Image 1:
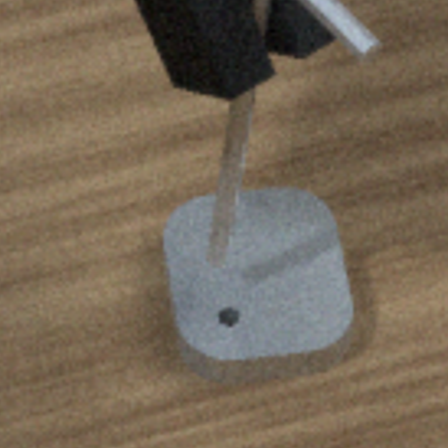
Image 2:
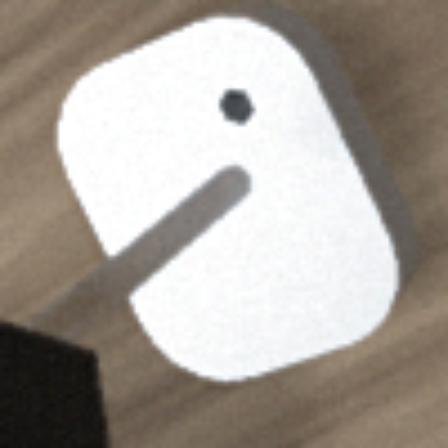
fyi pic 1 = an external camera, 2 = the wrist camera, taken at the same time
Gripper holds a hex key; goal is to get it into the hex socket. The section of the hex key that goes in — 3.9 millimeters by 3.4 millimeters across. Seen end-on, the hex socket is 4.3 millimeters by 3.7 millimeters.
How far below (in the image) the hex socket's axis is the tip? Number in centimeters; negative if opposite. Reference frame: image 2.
0.40

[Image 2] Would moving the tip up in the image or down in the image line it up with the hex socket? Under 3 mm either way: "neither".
Up

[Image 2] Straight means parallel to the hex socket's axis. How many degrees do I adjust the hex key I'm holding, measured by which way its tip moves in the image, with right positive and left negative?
-4°

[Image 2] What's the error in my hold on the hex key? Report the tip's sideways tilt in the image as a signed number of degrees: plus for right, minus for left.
4°

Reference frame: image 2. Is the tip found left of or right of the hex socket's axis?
Right

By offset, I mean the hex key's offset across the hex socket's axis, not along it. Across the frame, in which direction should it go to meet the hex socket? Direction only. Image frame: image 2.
left

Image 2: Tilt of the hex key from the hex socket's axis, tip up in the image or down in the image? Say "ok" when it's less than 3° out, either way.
Up

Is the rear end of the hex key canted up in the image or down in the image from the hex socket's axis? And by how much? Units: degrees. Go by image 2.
4° down
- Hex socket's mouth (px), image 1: (229, 316)
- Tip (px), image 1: (217, 261)
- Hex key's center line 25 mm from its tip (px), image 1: (233, 160)
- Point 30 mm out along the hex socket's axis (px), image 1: (231, 204)
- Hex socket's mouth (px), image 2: (236, 106)
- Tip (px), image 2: (237, 179)
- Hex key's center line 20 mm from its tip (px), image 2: (132, 266)
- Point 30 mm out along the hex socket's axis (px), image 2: (98, 209)
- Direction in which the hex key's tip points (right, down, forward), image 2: [0.53, -0.36, 0.77]
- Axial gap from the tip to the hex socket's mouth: 0.85 cm
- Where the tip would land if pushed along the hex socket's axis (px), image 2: (271, 151)
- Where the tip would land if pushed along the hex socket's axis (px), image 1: (217, 292)

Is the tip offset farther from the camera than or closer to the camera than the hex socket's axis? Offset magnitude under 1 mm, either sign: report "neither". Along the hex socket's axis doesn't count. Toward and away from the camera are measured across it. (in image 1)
Farther
